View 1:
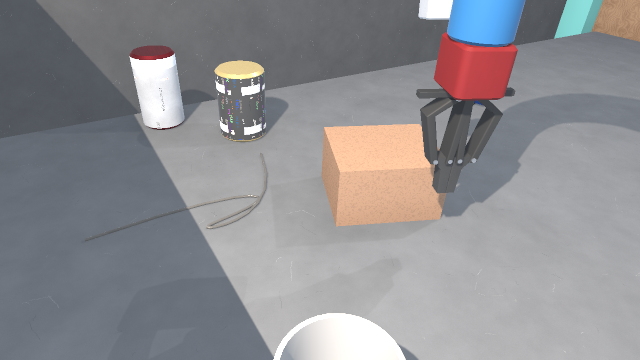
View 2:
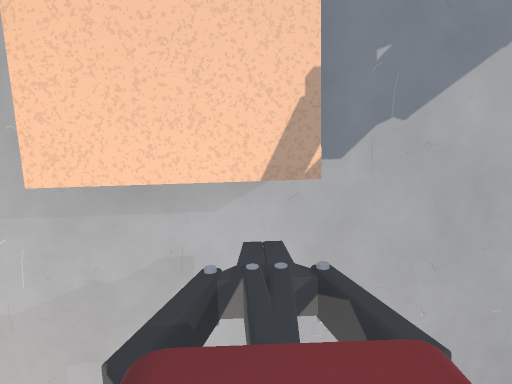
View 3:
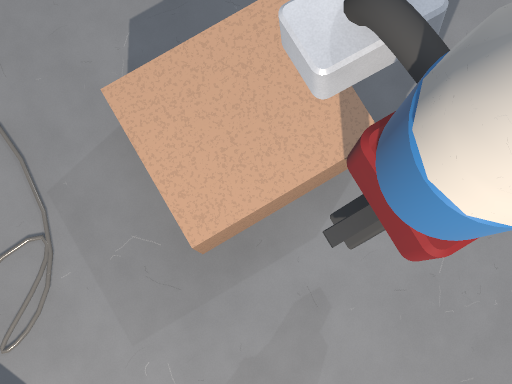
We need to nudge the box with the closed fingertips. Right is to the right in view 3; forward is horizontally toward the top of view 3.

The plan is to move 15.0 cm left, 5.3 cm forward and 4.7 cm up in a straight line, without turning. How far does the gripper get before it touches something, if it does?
All the way
